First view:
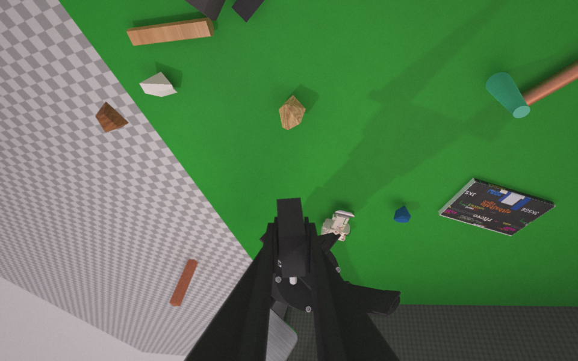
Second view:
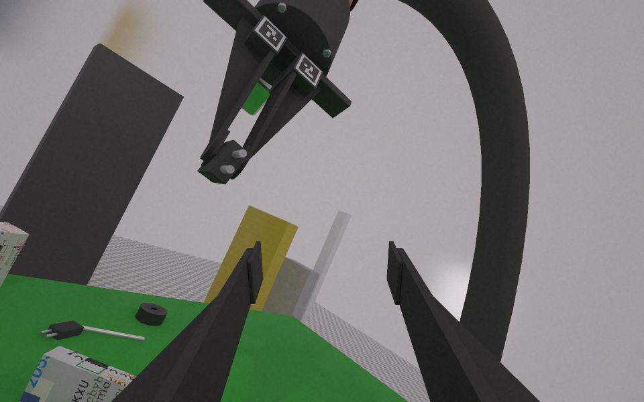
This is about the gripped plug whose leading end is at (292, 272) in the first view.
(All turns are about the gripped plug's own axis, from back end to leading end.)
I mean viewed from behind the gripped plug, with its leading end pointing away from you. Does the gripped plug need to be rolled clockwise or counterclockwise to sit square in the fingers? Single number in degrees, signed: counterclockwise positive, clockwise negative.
-4
